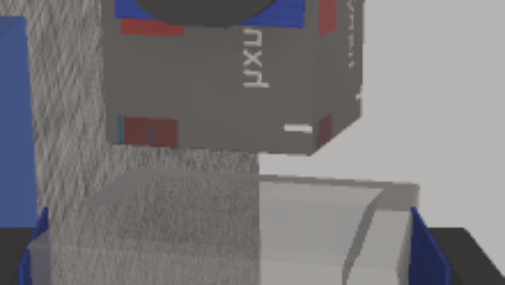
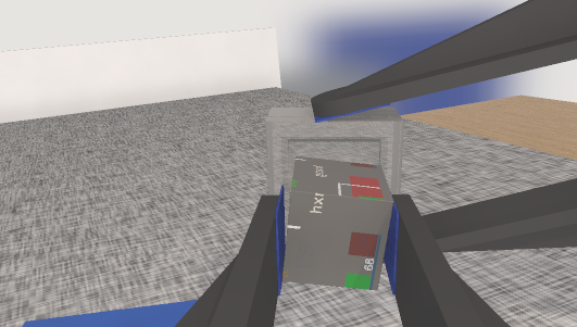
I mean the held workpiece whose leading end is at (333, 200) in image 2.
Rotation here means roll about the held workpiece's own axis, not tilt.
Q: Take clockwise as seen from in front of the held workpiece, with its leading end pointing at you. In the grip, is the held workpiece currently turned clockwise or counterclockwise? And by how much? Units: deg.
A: counterclockwise, 7°
